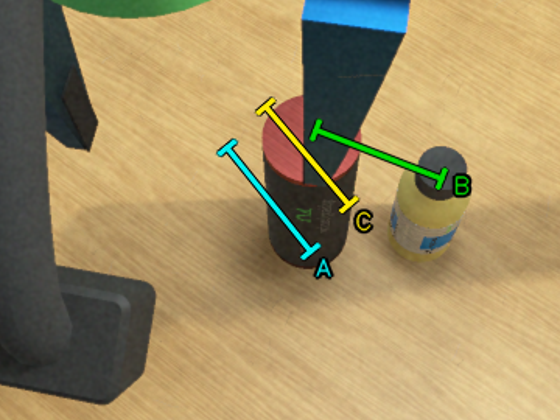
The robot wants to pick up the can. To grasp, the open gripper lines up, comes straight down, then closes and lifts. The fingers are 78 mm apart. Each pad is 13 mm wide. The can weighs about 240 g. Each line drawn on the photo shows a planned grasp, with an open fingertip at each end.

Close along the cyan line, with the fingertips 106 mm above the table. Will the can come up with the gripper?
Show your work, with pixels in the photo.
Open fingertips: [227, 147] and [310, 251]
Way in: clear.
The fingers overlap it by 28 mm from their tips.
They only catch its edge, so the first finger pushes it aside.
Answer: No
